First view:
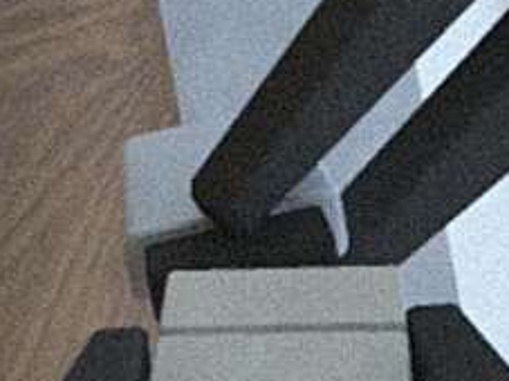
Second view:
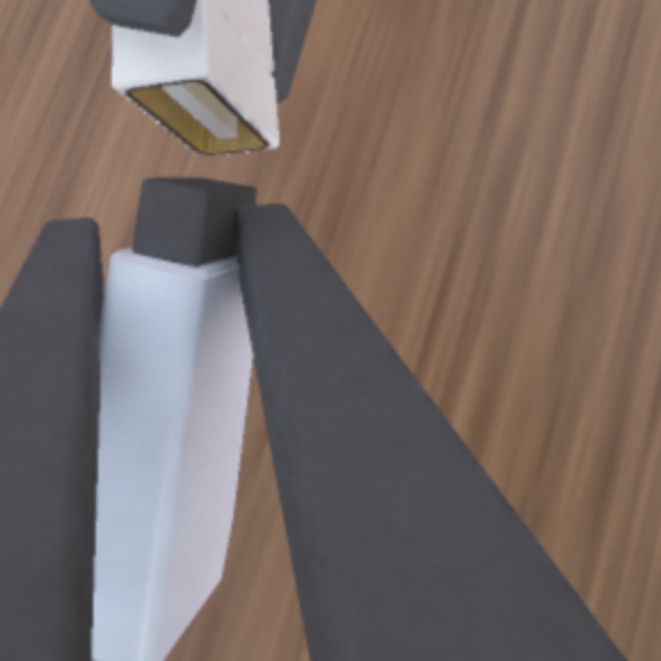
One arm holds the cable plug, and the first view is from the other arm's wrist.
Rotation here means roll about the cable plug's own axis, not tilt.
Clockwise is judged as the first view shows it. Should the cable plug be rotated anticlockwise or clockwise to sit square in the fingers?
anticlockwise
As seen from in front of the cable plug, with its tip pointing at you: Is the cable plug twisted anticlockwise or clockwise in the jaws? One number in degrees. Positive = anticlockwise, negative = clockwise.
-18
